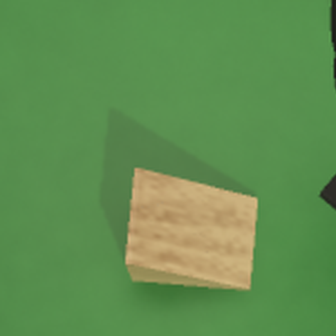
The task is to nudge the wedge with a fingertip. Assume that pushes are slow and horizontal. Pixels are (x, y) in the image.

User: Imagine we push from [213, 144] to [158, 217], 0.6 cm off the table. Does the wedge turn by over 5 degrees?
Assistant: Yes
